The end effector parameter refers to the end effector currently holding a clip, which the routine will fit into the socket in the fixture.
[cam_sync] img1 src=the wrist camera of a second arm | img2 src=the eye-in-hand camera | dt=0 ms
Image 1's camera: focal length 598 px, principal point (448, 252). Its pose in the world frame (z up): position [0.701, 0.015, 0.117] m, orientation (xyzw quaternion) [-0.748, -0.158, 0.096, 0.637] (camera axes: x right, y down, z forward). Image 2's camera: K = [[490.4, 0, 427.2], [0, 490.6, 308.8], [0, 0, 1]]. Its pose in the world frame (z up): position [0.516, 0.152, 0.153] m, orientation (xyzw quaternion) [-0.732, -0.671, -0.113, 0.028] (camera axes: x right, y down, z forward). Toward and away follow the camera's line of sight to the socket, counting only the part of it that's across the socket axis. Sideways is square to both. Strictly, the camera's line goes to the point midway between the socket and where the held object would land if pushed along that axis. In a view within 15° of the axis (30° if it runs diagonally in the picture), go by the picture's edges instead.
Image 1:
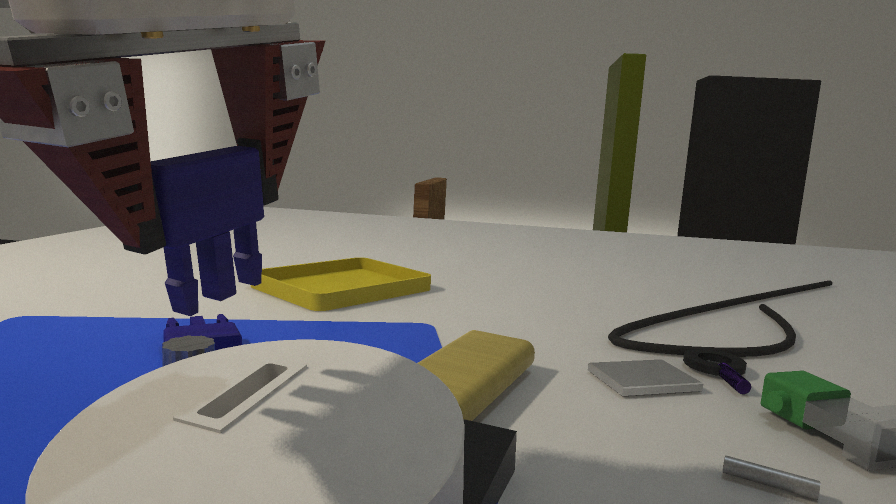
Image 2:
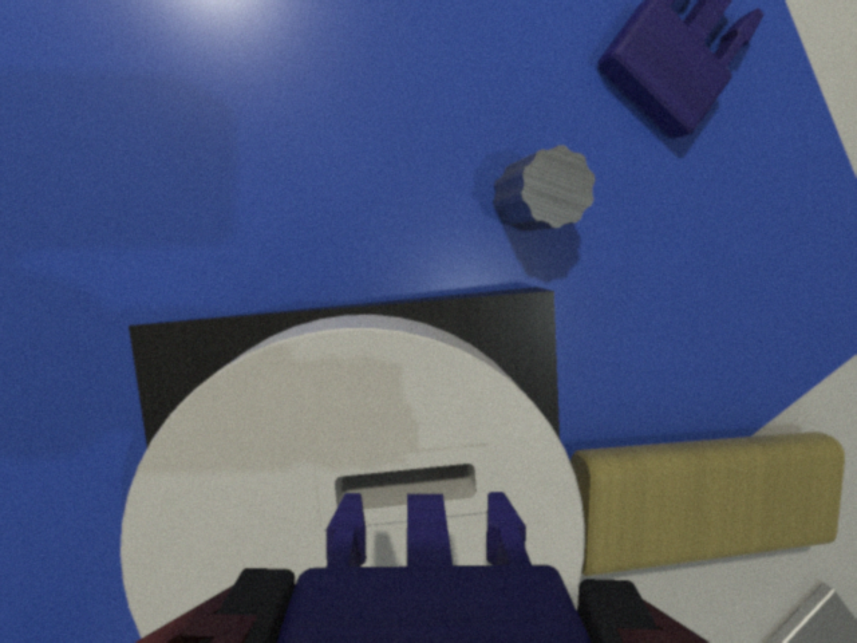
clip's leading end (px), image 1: (219, 296)
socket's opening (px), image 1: (245, 388)
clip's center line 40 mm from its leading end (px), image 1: (205, 174)
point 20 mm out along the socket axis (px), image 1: (240, 332)
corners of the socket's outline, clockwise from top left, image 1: (194, 413), (267, 362), (290, 367), (218, 419)
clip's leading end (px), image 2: (424, 511)
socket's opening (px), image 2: (406, 487)
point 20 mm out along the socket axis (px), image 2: (408, 532)
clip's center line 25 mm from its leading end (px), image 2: (430, 610)
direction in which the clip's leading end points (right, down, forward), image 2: [-0.04, -0.15, 0.99]
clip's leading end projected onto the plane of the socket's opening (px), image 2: (416, 448)
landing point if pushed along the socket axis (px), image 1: (228, 378)
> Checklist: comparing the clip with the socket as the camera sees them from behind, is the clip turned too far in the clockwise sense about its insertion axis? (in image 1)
Yes
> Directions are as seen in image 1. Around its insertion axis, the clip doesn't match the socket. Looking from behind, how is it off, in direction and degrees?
Clockwise by 5°
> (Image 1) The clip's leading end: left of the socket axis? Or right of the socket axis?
left
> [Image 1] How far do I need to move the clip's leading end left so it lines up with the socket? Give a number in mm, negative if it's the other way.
-5
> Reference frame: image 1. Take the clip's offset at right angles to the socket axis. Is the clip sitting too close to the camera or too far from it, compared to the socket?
Too far
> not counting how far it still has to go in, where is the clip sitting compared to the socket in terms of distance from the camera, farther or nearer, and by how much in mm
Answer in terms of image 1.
farther, 9 mm
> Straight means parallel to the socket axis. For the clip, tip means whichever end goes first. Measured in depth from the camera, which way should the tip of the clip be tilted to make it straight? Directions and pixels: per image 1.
Toward the camera
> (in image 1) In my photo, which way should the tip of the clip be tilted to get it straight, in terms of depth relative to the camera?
Toward the camera
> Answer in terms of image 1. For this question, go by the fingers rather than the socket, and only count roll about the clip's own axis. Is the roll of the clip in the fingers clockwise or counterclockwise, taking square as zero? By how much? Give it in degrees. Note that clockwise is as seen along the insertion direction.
0°
